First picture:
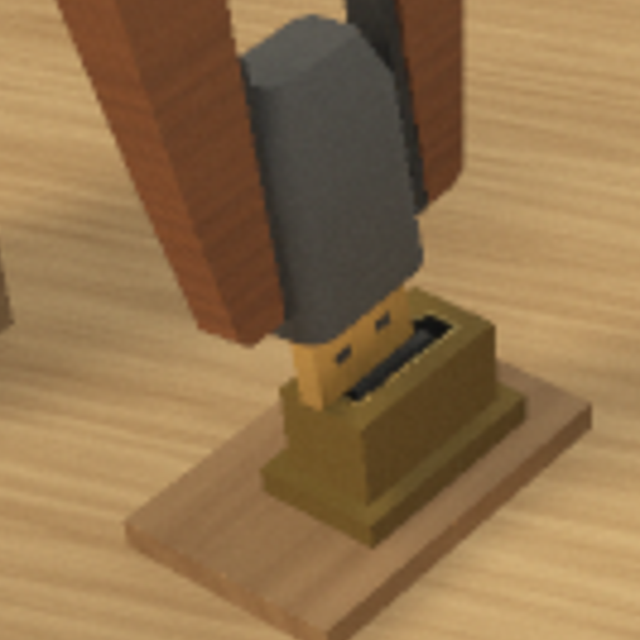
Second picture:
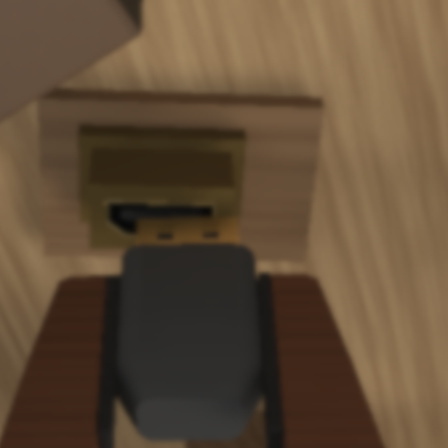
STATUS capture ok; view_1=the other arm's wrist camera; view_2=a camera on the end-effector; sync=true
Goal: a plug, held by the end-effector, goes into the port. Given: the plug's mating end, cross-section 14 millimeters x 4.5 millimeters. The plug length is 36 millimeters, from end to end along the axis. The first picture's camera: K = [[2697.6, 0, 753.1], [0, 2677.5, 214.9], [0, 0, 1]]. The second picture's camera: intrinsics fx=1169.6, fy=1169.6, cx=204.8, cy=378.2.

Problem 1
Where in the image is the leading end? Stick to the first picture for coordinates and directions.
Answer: [352, 367]

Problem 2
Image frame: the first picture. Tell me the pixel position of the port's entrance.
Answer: [388, 355]

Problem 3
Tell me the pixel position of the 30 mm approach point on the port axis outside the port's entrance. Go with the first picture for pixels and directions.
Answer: [364, 106]

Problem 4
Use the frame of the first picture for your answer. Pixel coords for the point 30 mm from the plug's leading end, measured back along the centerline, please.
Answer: [301, 108]

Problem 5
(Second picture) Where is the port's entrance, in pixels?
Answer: [160, 219]

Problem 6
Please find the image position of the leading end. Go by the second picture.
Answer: [187, 229]

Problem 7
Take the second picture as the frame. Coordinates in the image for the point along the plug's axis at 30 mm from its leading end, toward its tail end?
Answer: [189, 383]

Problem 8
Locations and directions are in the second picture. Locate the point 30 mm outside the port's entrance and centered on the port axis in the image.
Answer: [159, 354]

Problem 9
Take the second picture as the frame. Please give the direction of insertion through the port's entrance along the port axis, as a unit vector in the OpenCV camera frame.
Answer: [-0.02, -0.65, 0.76]

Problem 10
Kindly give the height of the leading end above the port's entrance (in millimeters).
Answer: 0 mm

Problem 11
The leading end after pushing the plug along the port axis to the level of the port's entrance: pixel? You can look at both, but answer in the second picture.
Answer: [187, 228]

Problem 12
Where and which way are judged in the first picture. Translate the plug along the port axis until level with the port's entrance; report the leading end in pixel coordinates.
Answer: [352, 370]

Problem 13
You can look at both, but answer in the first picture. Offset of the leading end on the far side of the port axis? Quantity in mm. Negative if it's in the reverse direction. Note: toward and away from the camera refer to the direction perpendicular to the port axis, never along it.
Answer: -2

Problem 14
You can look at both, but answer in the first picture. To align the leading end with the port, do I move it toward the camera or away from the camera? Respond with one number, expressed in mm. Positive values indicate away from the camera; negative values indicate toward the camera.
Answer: 2

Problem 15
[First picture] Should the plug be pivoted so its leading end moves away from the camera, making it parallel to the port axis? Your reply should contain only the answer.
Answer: yes

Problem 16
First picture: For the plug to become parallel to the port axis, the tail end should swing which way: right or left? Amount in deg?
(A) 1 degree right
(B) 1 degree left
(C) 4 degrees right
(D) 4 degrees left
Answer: C

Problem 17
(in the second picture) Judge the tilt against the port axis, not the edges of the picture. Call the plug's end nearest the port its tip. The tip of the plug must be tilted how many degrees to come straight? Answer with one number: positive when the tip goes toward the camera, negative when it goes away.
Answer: -6°

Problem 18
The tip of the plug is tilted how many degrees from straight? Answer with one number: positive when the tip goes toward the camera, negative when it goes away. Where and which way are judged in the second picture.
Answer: +6°

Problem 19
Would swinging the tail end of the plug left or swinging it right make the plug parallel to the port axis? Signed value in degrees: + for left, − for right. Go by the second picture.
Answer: 0
